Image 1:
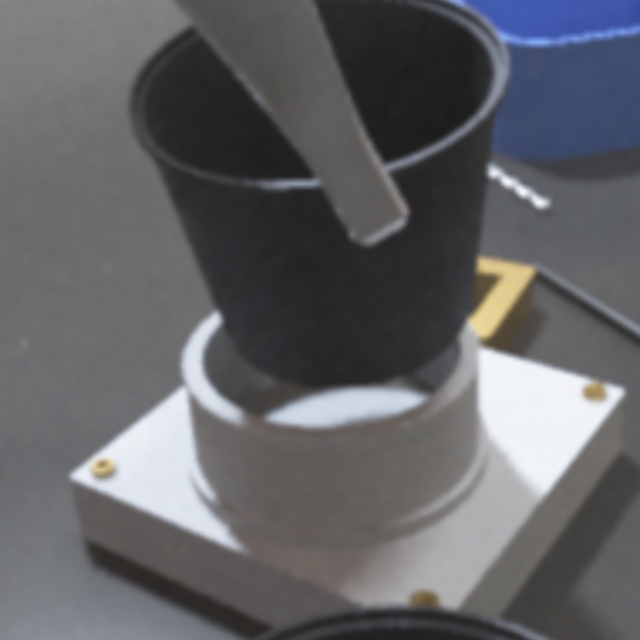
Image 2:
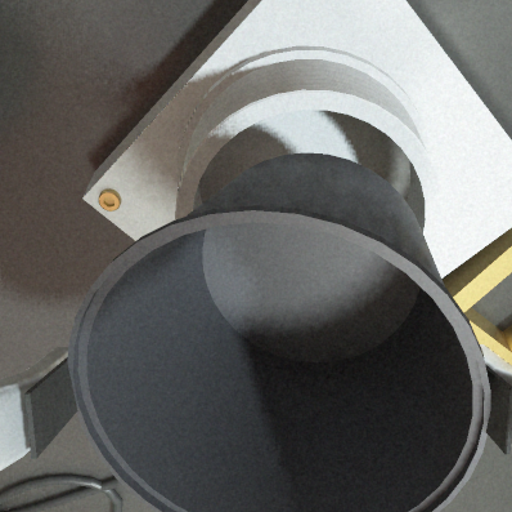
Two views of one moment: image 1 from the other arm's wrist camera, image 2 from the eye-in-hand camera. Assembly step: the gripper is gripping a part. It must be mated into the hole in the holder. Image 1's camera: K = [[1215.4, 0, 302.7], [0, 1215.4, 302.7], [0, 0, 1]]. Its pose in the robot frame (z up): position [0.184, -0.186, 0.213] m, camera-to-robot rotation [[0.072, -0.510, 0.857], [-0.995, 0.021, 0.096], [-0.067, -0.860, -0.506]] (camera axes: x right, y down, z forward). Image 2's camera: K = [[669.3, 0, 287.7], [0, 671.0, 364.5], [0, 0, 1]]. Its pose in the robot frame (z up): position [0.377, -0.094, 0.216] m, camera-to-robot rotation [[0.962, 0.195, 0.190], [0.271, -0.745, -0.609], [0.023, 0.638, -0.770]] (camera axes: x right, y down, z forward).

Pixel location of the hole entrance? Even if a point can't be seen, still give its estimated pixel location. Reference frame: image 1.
(330, 348)
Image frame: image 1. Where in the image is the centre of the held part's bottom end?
(347, 300)
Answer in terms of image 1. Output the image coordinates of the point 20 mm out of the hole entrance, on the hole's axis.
(325, 268)
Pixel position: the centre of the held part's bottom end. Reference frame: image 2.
(310, 267)
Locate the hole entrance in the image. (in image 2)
(308, 227)
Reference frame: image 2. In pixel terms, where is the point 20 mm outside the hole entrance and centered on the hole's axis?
(313, 271)
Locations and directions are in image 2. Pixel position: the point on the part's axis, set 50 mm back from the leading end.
(276, 393)
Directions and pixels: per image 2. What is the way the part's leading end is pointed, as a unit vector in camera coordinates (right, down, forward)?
[0.14, -0.55, 0.82]
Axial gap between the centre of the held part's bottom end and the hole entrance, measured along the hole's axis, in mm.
11 mm
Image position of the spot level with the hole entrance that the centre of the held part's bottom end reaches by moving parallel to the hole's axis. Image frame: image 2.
(308, 243)
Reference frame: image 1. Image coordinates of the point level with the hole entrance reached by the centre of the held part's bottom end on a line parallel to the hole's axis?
(349, 345)
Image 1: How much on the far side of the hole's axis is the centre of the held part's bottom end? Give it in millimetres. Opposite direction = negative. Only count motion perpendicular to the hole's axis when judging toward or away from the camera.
+1
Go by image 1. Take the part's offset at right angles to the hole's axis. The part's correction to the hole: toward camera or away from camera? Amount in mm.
Toward camera, 1 mm.
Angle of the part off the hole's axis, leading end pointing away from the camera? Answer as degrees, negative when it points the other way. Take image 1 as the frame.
+11
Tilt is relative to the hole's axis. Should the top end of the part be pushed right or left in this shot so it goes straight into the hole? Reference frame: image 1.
Right.
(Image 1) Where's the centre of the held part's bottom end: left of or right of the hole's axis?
right
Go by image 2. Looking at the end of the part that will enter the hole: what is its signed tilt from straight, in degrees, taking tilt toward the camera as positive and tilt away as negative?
-7°
